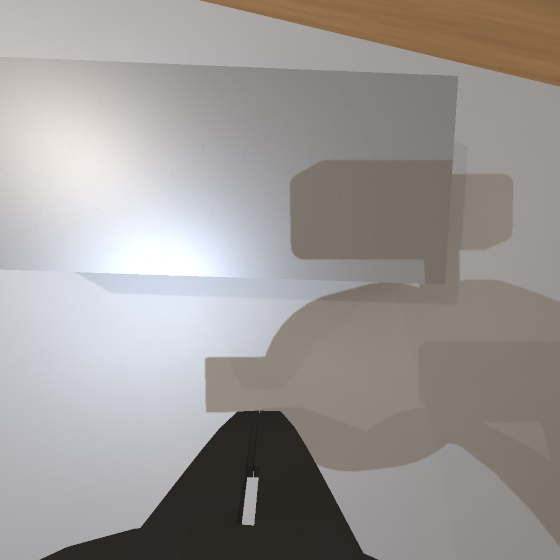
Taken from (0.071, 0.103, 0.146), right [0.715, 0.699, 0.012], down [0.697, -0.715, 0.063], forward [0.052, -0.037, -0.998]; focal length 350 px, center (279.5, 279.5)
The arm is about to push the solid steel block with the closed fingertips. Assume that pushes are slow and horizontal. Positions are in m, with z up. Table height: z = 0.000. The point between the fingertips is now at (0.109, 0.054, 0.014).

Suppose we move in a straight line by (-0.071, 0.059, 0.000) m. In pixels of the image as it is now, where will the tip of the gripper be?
(232, 176)

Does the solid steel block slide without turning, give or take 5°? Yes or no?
Yes

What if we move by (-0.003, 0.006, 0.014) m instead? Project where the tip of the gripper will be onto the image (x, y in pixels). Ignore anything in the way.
(262, 415)
